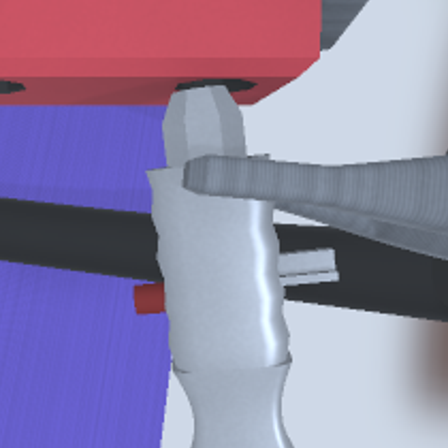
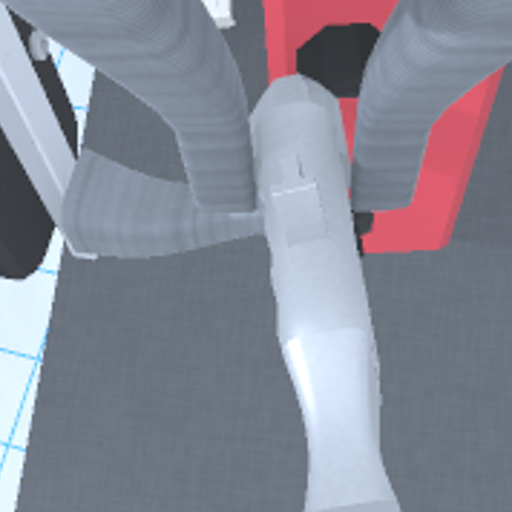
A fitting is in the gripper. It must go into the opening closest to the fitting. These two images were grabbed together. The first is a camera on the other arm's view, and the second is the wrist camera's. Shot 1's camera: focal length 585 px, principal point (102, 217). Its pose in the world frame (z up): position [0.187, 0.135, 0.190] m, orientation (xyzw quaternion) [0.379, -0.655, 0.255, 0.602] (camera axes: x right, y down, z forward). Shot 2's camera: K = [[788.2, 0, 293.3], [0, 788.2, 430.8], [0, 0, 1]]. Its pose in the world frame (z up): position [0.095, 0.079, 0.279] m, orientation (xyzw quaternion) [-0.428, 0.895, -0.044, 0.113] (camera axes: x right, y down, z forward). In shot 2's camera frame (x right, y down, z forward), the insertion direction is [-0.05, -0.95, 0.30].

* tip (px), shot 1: (197, 90)
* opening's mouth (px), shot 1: (215, 86)
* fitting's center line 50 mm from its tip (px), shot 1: (236, 415)
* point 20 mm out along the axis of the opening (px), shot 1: (214, 213)
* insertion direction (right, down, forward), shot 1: [0.00, -1.00, -0.03]
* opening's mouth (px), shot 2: (345, 63)
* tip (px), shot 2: (292, 99)
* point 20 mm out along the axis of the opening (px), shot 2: (357, 202)
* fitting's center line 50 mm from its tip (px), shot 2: (346, 454)
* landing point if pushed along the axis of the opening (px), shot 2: (291, 88)
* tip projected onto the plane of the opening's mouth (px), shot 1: (197, 78)

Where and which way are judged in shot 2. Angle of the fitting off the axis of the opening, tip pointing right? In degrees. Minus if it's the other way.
-4

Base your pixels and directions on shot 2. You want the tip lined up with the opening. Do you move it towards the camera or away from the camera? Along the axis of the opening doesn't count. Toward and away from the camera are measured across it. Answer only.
towards

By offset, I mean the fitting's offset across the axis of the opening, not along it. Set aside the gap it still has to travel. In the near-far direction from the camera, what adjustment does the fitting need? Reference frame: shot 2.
Move it nearer the camera.

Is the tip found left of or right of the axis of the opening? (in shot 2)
left

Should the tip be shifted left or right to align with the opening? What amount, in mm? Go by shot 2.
right, 7.0 mm

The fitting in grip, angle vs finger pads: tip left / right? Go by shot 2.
left

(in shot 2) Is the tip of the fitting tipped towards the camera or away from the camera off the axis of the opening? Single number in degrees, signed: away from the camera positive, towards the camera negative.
8

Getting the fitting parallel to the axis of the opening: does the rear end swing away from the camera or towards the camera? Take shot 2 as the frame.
away
